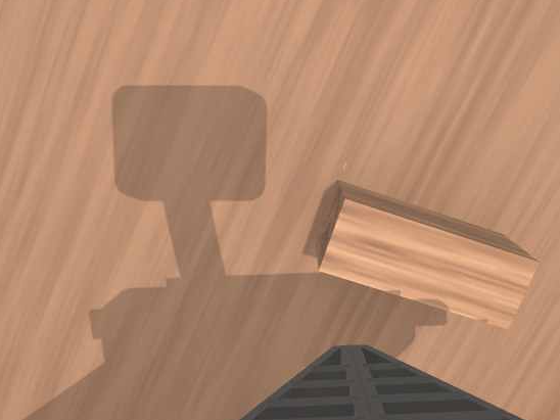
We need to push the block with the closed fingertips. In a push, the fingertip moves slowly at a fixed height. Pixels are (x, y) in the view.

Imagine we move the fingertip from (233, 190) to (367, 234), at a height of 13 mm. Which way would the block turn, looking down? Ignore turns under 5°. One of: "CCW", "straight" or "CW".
straight
